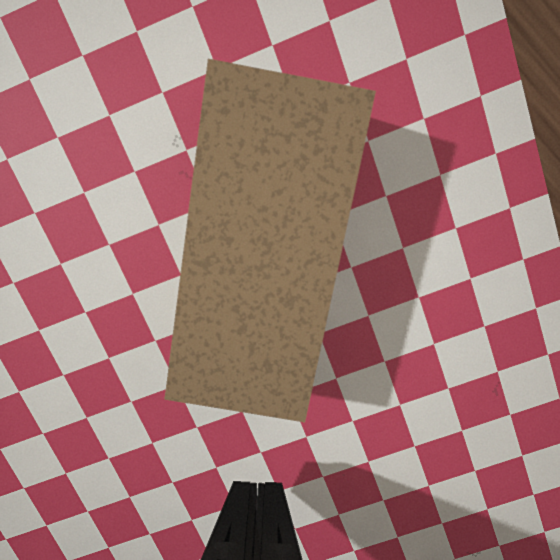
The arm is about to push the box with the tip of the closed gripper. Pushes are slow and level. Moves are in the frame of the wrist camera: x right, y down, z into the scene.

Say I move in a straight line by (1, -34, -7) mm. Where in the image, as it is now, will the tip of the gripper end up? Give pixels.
(260, 370)

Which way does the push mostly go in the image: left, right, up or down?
up

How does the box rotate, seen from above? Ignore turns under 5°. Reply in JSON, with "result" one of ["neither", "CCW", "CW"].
{"result": "neither"}
